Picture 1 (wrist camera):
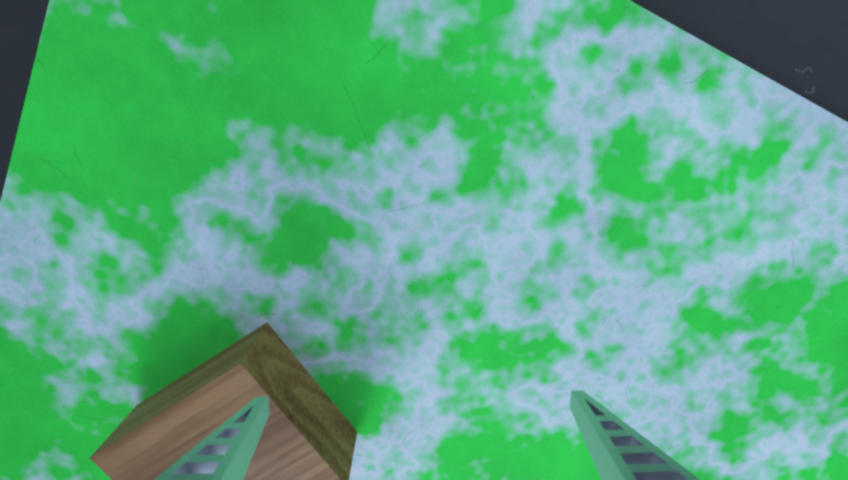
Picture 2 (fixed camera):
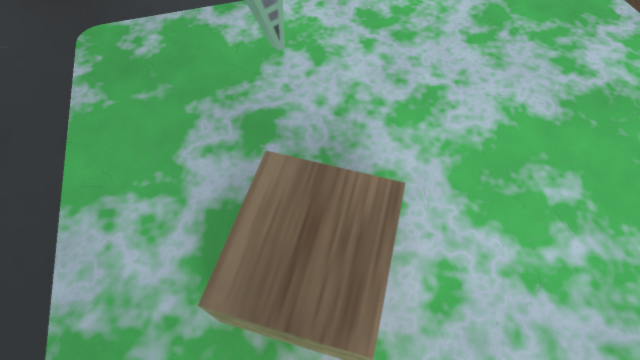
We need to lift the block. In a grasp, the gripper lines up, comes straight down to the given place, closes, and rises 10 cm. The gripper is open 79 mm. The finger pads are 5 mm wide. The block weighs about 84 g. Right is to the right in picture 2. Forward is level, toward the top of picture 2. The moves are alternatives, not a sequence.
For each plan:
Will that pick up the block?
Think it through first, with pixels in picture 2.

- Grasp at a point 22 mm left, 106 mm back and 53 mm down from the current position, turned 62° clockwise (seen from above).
Open fingertips: (212, 254) and (396, 322)
Their height above the table: 18 mm
Way in: clear.
The fingers overlap it by 14 mm from their tips.
Width at the pads: 63 mm
Once gripped, the pads press on it head-on.
Weight: about 84 g
Center of mass: (312, 252), 16 mm horizontally from the middle of where it's gripped
The pads can hold that.
Answer: Yes

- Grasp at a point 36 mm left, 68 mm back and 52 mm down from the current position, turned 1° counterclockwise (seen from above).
Open fingertips: (197, 258) and (334, 152)
Their height above the table: 19 mm
Way in: clear.
The fingers overlap it by 13 mm from their tips.
They meet a corner or a slope.
That's too steep for friction to hold.
Answer: No

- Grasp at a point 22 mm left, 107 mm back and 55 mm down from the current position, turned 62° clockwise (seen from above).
Open fingertips: (213, 259) and (396, 326)
Their height above the table: 16 mm
Way in: clear.
The fingers overlap it by 16 mm from their tips.
Width at the pads: 63 mm
Once gripped, the pads press on it about 5° from head-on.
Weight: about 84 g
Center of mass: (312, 252), 17 mm horizontally from the middle of where it's gripped
The pads can hold that.
Answer: Yes
